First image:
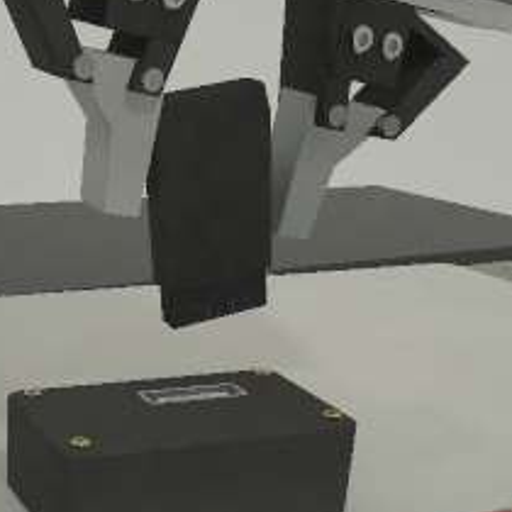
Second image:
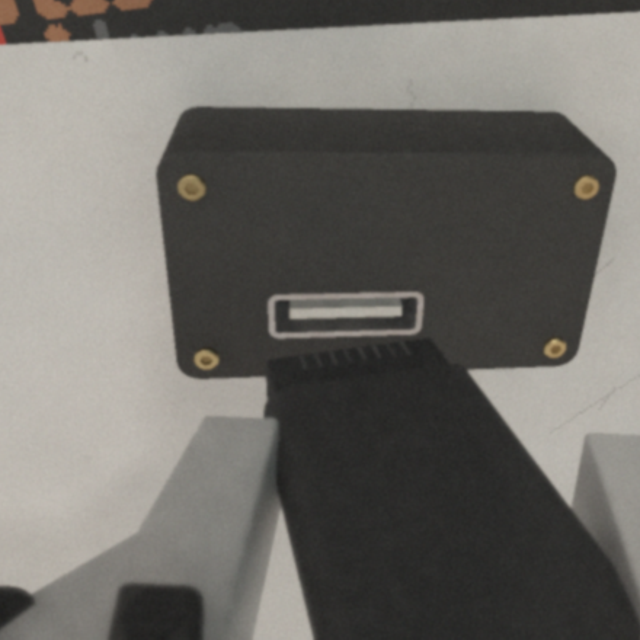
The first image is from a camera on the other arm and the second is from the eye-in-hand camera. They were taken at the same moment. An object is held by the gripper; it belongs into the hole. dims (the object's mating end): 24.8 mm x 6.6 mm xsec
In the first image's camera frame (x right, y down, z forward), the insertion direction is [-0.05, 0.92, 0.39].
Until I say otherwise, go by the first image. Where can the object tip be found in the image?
(214, 312)
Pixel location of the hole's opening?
(192, 393)
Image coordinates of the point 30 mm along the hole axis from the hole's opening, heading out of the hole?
(202, 275)
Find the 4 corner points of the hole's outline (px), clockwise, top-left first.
(141, 393), (231, 384), (244, 393), (152, 402)
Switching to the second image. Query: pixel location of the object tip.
(350, 366)
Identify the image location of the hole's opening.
(346, 315)
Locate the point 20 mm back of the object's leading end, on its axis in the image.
(392, 453)
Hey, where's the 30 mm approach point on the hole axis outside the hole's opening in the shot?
(360, 434)
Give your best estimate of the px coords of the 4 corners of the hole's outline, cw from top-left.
(273, 299), (418, 296), (415, 329), (274, 333)
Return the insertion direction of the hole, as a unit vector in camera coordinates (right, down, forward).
[-0.12, -0.47, 0.87]
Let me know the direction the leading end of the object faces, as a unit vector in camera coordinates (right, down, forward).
[-0.30, -0.37, 0.88]
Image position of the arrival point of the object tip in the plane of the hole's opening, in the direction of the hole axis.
(341, 286)
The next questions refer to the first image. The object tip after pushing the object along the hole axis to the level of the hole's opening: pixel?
(207, 400)
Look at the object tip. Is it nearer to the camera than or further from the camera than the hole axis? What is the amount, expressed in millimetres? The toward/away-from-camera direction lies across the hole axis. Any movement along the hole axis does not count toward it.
4.7 mm nearer
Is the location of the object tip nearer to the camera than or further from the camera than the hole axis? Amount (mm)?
4.7 mm nearer
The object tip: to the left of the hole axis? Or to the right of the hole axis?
Right
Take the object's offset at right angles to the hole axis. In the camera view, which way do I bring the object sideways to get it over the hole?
To the left
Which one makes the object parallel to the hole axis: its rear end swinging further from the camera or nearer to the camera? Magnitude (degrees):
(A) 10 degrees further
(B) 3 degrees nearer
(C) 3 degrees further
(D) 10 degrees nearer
A
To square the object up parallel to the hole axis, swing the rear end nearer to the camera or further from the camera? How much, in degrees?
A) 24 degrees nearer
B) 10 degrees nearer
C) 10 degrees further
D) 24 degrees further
C
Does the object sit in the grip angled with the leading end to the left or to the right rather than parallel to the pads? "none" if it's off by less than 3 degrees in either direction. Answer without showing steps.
Right
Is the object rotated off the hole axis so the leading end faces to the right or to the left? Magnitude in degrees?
7 degrees right
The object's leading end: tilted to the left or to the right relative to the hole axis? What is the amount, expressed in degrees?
7 degrees right
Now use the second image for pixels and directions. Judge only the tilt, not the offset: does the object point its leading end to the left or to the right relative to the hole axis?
Left
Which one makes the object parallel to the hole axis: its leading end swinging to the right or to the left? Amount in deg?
11 degrees right
